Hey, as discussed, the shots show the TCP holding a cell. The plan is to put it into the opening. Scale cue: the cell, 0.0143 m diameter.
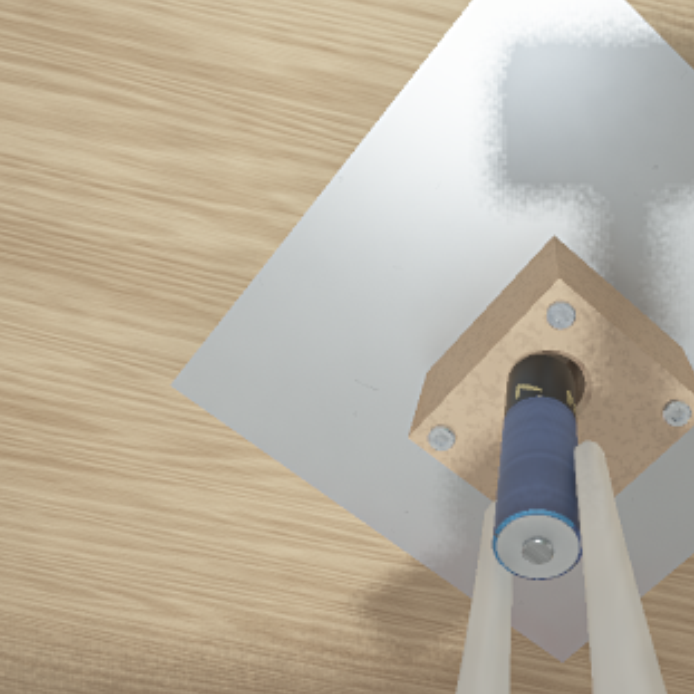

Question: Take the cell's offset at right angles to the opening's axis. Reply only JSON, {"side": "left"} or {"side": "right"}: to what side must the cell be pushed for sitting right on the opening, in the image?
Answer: {"side": "right"}
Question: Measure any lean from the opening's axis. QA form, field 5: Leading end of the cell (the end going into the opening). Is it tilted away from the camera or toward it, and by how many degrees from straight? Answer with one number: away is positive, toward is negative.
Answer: -5.0°
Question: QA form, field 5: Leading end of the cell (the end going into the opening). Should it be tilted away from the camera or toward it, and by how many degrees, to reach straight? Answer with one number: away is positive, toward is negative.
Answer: 5.0°
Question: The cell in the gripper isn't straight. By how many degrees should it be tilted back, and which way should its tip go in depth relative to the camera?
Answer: 5.0°, tip away from the camera
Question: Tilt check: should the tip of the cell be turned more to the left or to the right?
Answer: left
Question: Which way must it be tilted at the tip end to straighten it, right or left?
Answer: left
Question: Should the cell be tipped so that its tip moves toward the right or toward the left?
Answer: Its tip should move toward the left.
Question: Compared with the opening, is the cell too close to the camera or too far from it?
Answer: Too close
